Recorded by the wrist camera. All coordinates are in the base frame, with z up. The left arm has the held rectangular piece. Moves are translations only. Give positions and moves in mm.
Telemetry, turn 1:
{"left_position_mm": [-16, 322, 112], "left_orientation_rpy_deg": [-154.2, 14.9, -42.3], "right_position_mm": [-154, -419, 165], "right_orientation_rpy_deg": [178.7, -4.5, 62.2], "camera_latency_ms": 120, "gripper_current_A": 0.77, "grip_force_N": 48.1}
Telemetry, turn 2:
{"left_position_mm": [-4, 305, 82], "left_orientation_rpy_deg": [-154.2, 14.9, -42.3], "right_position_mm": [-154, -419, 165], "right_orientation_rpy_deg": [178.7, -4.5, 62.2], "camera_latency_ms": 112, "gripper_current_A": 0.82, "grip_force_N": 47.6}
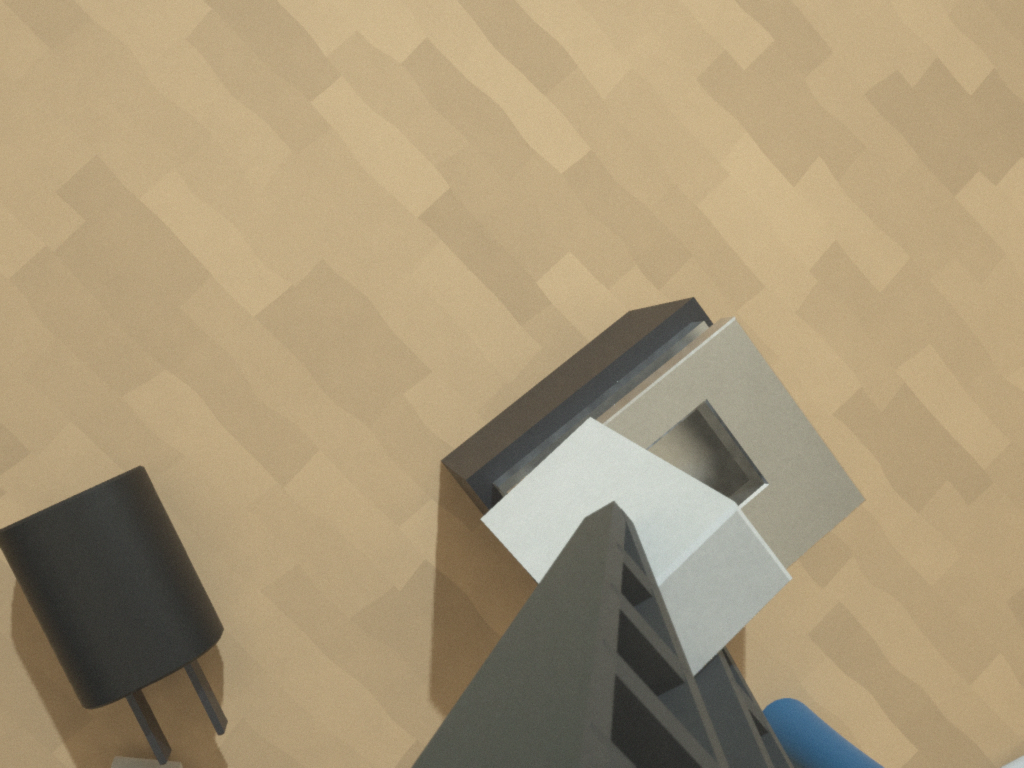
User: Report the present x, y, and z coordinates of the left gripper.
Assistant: [-4, 305, 82]
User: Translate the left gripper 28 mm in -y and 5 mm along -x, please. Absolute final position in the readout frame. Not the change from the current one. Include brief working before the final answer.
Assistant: Now at [-4, 305, 82]
Move by [-5, -28, 0]
x: -4 - 5 = -9
y: 305 - 28 = 277
z: 82 + 0 = 82
Answer: [-9, 277, 82]
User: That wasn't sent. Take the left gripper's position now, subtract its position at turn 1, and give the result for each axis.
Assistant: [12, -17, -30]
